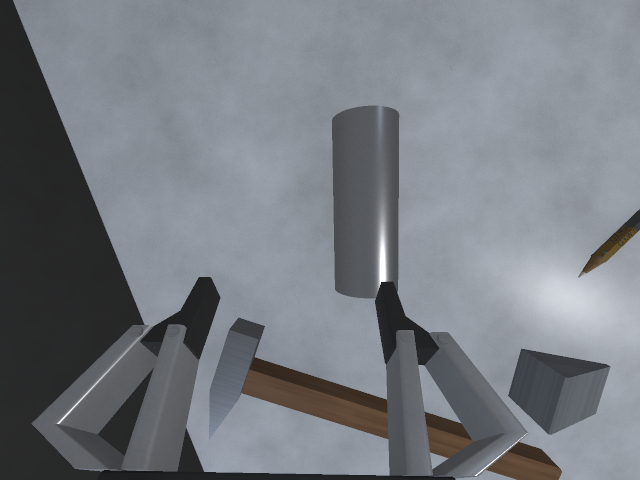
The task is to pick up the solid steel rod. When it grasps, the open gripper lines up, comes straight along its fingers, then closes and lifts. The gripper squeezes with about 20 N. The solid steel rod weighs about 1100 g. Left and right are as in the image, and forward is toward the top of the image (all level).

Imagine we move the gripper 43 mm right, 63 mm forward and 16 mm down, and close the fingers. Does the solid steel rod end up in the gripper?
No

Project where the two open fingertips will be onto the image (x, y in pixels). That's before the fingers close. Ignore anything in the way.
[300, 168] and [451, 172]

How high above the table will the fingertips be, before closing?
40 mm
